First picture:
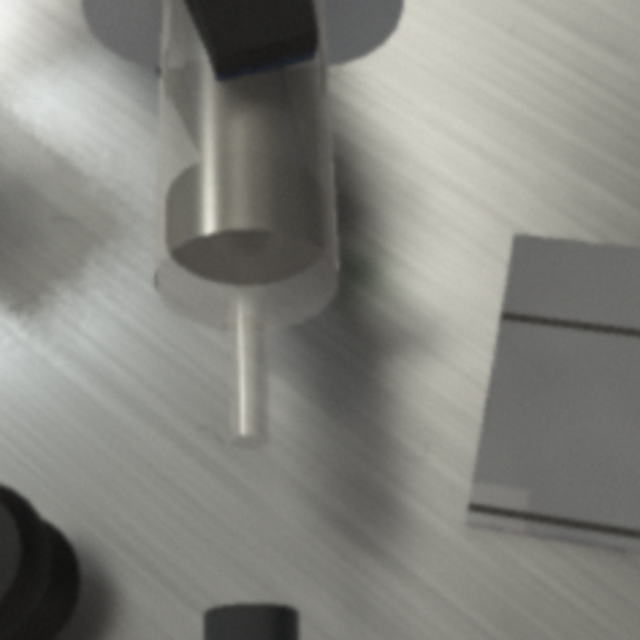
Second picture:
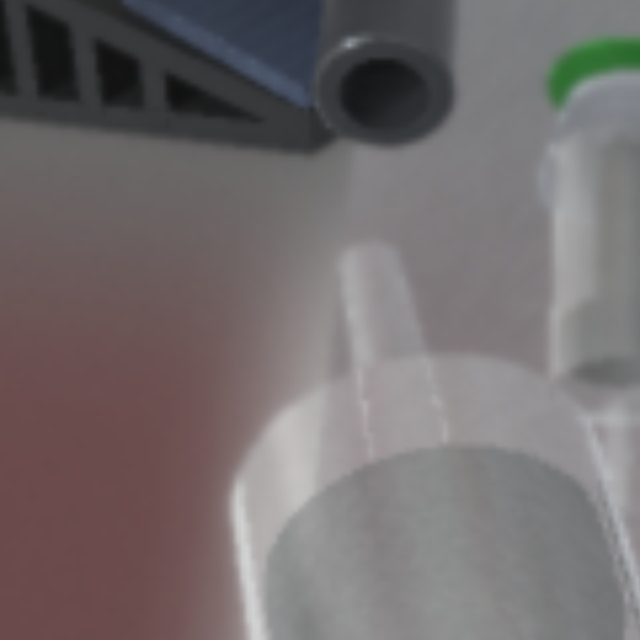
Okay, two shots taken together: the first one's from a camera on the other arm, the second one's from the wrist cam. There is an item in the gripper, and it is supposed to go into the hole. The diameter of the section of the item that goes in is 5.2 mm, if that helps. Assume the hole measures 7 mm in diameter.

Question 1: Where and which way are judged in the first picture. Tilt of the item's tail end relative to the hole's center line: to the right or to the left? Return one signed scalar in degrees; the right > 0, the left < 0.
0
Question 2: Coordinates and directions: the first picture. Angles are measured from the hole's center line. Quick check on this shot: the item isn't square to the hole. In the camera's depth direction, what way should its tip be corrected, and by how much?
Away from the camera, 11°
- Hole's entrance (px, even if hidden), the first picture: (251, 609)
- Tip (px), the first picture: (249, 442)
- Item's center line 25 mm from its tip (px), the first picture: (247, 268)
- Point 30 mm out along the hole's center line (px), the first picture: (247, 361)
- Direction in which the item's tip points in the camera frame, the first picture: [0.02, 0.87, -0.49]
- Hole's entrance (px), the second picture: (383, 95)
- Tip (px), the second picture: (369, 264)
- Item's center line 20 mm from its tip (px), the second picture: (412, 463)
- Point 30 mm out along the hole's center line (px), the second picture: (360, 361)
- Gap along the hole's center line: 19.8 mm
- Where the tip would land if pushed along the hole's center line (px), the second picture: (383, 95)
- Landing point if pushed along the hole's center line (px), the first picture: (251, 609)
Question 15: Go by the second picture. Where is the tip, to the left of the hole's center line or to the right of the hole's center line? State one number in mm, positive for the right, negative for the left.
0.0
